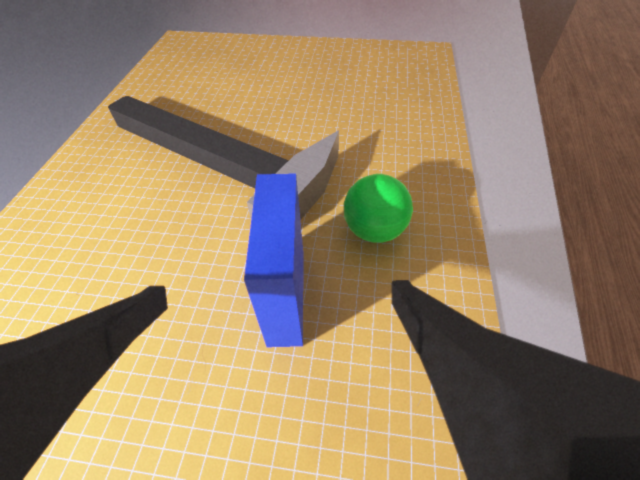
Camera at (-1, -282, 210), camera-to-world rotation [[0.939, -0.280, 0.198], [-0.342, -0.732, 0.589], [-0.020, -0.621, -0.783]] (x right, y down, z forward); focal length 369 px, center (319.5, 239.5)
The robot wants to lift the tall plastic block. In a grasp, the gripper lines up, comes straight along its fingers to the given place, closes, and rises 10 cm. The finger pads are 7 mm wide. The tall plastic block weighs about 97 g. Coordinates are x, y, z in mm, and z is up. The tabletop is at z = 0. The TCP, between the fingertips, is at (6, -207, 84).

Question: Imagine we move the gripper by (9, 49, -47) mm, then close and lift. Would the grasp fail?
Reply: No.

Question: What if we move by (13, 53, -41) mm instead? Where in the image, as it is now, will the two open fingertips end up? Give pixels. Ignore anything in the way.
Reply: (205, 249) and (359, 245)

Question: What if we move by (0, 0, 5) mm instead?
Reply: (162, 290) and (393, 285)

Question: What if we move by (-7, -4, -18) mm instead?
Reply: (166, 331) and (375, 326)

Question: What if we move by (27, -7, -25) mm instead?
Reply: (248, 318) and (444, 314)

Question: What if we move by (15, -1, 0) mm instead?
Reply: (205, 288) and (426, 284)

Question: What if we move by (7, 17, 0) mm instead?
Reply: (179, 258) and (387, 253)

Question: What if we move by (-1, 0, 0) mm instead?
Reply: (165, 298) and (389, 293)

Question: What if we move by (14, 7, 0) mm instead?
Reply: (200, 272) and (414, 267)
